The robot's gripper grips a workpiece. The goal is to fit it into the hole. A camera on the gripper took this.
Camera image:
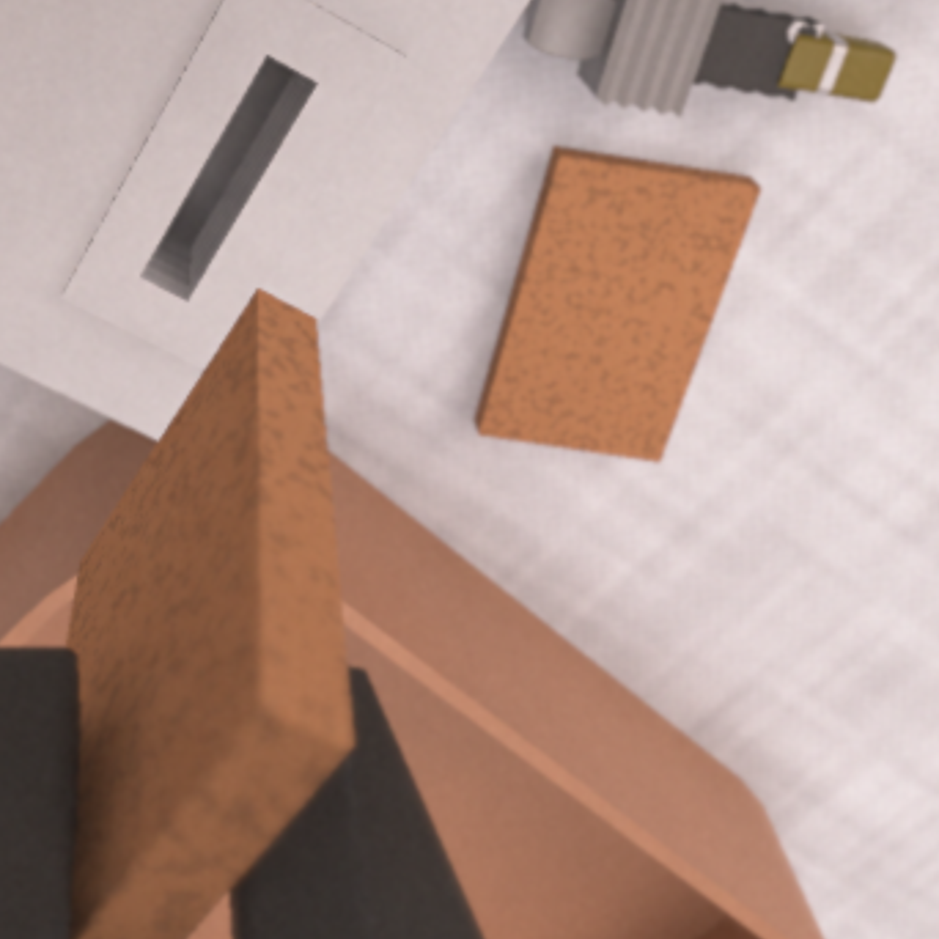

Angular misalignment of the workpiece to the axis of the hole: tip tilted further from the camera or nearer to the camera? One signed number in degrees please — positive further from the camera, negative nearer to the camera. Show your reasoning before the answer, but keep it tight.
Tip at (191, 445)
30 mm back along its center line: (172, 715)
If it were straight, that would be at (178, 699)
The difference has a component of 16.4 px further from the camera
At about 13.55 px/mm, that's 16.4 / 13.55 = 1.2 mm
Its back end leans asin(1.2 / 30) = 2° that way, so its tip points nearer to the camera
Final answer: -2
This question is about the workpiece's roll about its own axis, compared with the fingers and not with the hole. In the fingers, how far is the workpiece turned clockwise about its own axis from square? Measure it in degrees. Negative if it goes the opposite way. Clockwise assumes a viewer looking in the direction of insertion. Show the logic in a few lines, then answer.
Across its tip, its midline runs from (163, 431) to (219, 459)
Square in the fingers, that would run from (159, 444) to (223, 446)
So it's rolled about 28° clockwise
Final answer: 28
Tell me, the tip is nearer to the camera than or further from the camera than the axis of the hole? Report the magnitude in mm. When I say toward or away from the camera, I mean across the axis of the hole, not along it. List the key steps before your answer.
Tip at (191, 445), hole at (225, 183)
Gap along the axis ≈ 59.8 mm
Pushed straight in, it lands at (204, 186)
Its miss has a component of 3.4 px further from the camera
Scale that way ≈ 8.54 px/mm
Offset = 3.4 / 8.54 = 0.4 mm
Final answer: further, 0.4 mm
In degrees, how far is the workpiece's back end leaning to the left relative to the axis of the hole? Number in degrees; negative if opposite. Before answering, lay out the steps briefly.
Tip at (191, 445)
30 mm back along its center line: (172, 715)
If it were straight, that would be at (178, 699)
The difference has a component of 5.6 px to the left
At about 17.31 px/mm, that's 5.6 / 17.31 = 0.3 mm
Its back end leans asin(0.3 / 30) = 1° that way, so its tip points to the right
Final answer: 1
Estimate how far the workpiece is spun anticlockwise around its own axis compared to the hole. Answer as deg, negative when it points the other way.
-1
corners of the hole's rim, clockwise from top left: (267, 54), (318, 83), (187, 301), (139, 277)
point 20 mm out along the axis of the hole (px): (224, 249)
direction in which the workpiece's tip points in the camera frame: [0.06, -0.52, 0.85]
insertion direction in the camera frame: [0.05, -0.48, 0.87]
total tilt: 2°
